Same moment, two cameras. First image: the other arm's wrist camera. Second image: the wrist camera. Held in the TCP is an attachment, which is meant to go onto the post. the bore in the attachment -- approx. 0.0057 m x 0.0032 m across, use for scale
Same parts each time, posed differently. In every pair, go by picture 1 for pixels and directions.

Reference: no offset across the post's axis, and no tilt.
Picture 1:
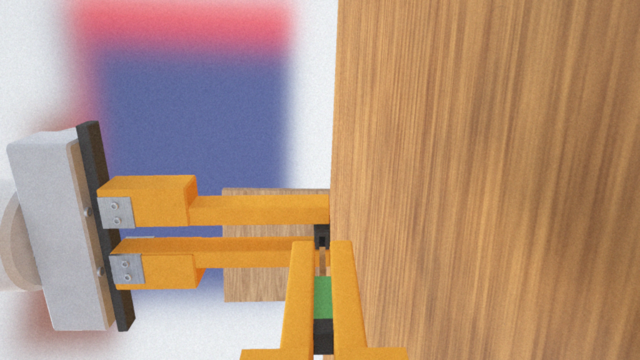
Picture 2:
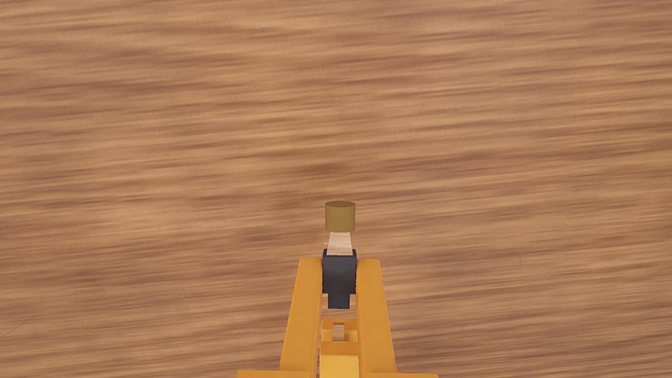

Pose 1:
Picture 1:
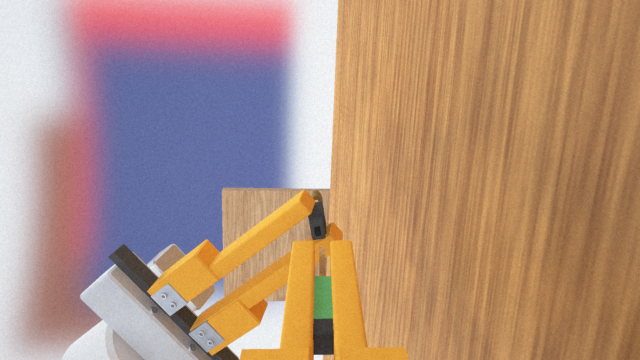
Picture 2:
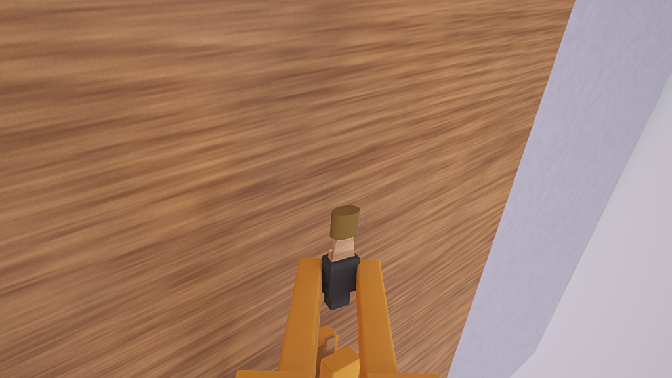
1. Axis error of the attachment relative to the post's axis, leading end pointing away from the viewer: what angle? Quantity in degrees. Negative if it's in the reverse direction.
-2

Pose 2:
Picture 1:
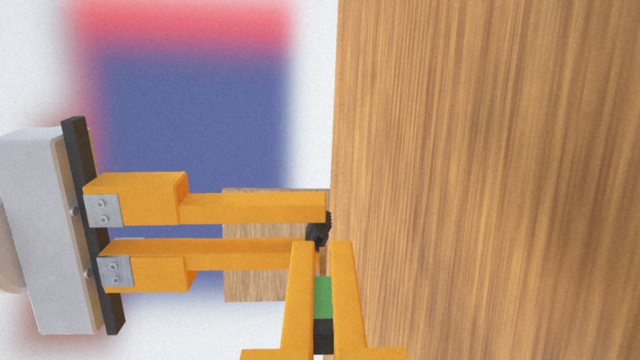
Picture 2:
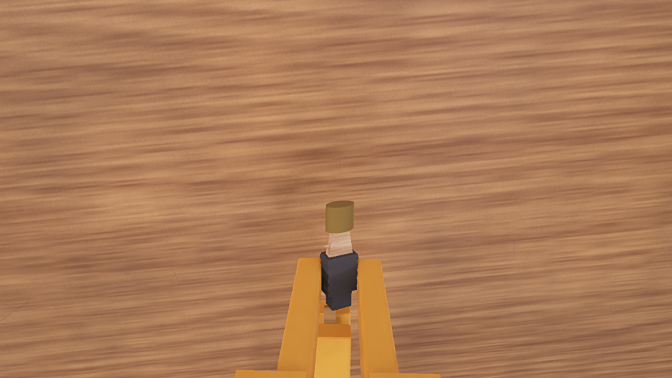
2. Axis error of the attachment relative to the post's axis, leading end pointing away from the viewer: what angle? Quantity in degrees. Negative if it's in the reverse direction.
0

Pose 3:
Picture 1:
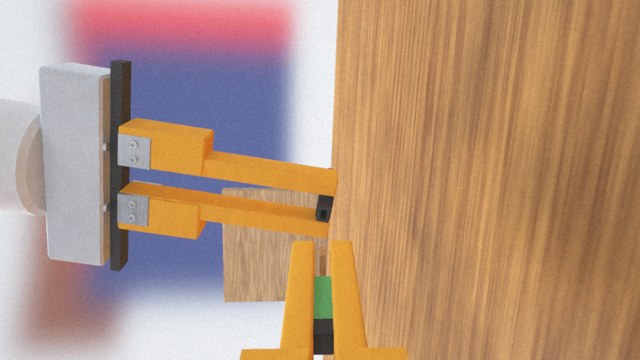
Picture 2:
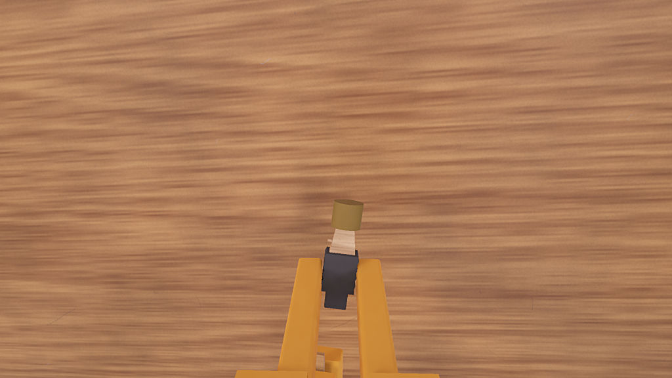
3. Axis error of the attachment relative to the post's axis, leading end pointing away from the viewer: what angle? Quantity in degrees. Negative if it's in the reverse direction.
5
